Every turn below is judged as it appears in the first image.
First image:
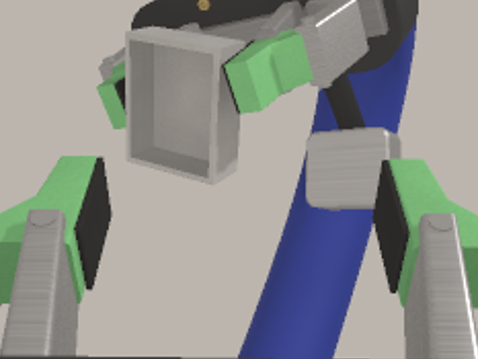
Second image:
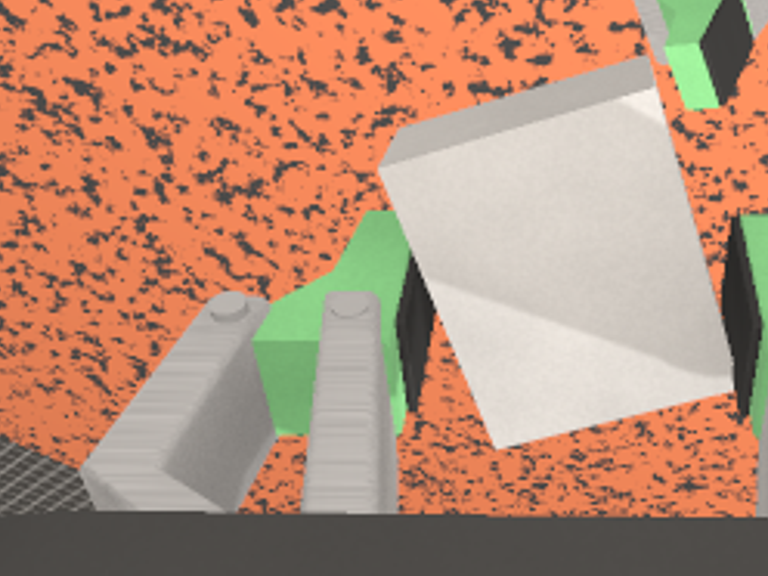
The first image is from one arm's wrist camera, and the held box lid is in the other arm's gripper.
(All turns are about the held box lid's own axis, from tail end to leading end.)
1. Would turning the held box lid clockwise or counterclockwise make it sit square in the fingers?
Counterclockwise
